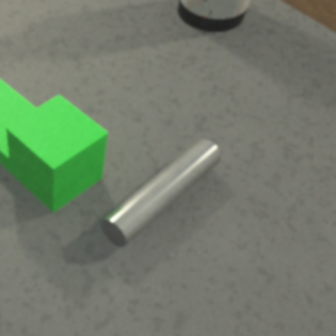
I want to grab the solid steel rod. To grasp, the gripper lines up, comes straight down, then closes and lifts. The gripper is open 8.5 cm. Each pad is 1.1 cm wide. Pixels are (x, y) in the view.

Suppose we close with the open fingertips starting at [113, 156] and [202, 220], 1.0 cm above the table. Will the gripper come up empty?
No
